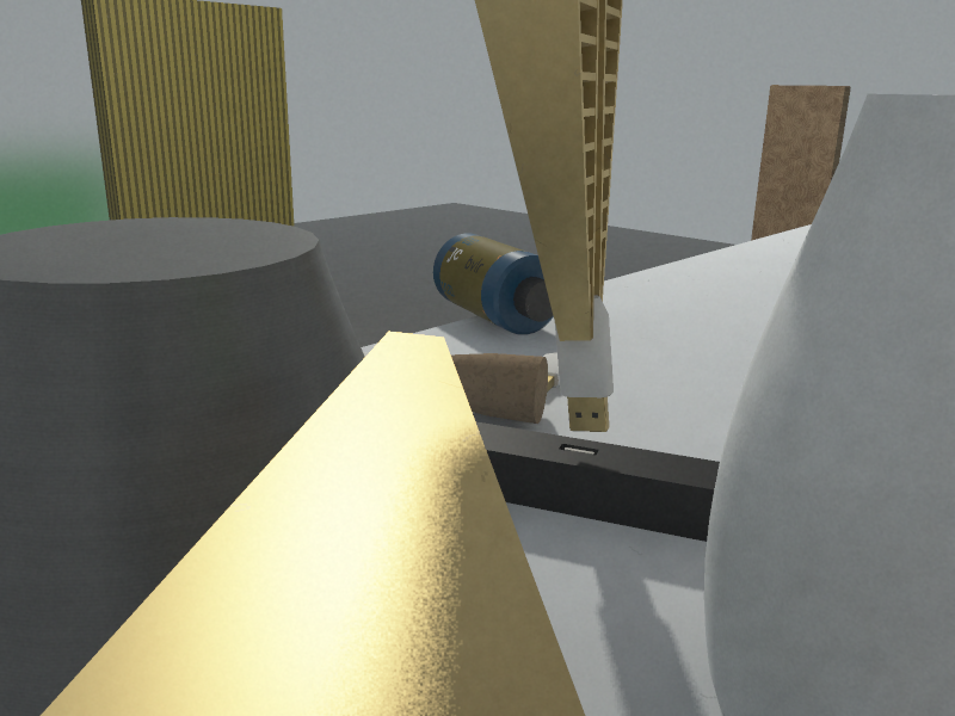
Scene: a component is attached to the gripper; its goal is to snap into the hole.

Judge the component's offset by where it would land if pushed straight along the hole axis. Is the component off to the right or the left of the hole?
It's off to the right.
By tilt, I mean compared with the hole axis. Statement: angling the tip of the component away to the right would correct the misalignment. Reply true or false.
false
